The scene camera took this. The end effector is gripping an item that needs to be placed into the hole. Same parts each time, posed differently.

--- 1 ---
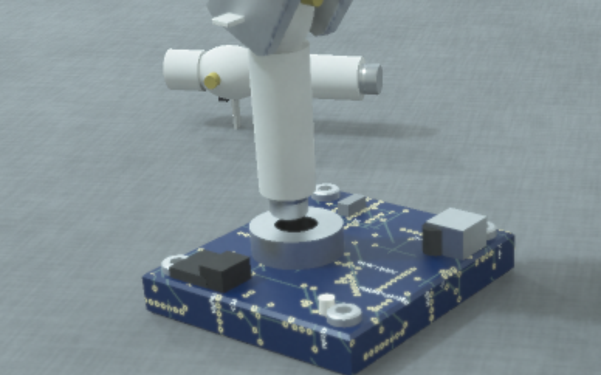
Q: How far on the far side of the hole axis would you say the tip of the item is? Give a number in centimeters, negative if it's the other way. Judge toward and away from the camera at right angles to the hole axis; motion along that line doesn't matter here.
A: -0.04
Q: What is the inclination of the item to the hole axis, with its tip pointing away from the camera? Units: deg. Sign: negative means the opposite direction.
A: 2.9
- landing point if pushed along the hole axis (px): (290, 224)

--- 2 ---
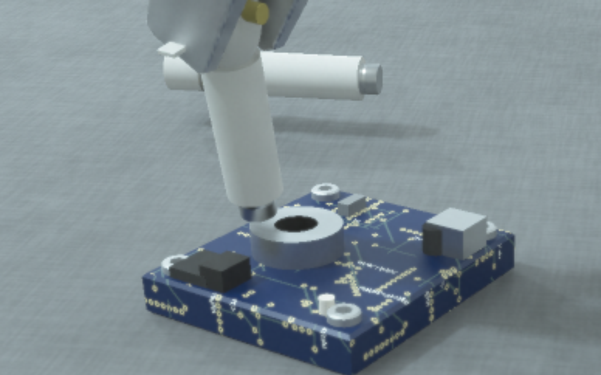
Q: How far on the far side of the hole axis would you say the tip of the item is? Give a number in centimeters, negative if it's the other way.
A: 0.29
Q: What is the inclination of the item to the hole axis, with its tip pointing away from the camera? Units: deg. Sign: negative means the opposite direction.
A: 11.0
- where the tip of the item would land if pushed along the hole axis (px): (260, 220)
